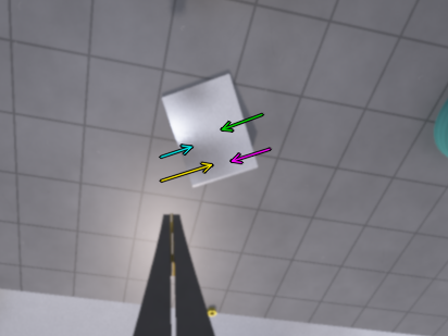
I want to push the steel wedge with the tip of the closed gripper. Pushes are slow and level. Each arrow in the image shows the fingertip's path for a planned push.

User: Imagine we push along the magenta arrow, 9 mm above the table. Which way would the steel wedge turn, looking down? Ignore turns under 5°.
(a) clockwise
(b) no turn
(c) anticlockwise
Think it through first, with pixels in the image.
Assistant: The push goes from (269, 149) to (232, 161).
In the image, it goes mostly left.
The center of mass is at (212, 141).
The push's line passes below the center of mass.
Pushing left, below the center of mass, turns it clockwise.
Answer: a
